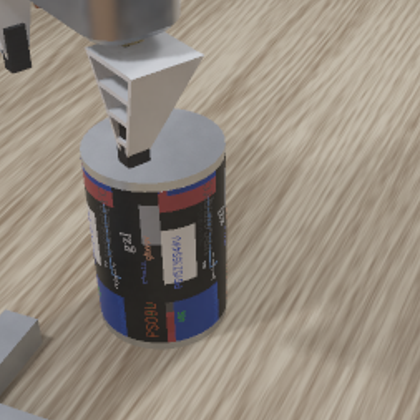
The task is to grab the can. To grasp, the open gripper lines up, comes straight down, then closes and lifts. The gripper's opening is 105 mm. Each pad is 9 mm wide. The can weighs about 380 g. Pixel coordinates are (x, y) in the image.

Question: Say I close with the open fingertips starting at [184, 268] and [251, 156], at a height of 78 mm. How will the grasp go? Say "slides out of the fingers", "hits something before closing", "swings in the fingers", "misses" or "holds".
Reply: slides out of the fingers
